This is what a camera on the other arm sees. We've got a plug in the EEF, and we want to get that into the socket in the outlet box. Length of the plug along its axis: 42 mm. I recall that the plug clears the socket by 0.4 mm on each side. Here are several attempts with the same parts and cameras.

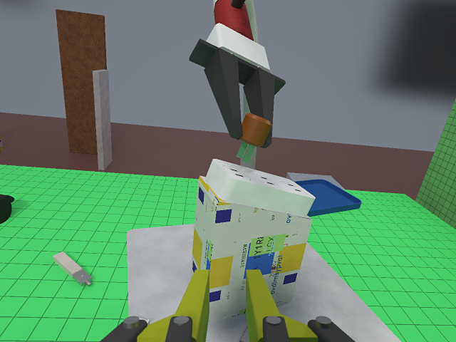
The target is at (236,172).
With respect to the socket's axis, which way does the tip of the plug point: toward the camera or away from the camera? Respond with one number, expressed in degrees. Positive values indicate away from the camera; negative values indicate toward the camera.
0

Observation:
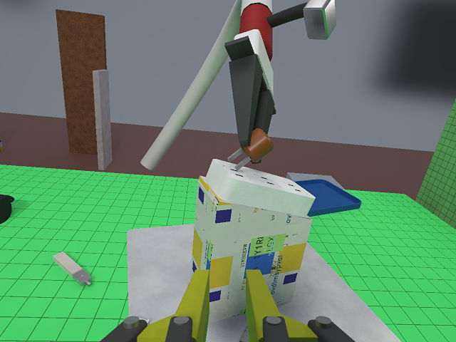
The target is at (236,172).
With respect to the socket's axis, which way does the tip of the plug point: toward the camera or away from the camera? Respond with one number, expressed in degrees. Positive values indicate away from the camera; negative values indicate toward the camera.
-15

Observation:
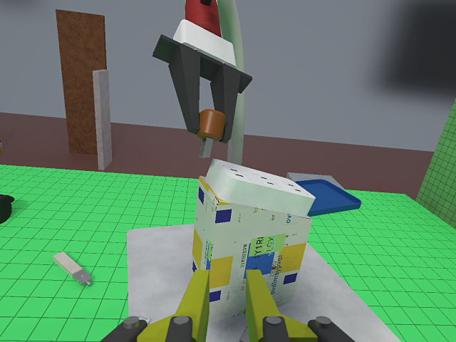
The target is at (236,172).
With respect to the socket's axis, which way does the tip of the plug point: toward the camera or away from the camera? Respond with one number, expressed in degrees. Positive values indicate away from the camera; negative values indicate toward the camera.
-19

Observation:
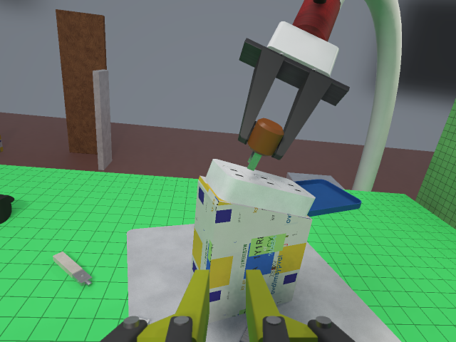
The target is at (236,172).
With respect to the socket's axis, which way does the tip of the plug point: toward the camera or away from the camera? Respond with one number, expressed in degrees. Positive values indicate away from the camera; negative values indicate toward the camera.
13
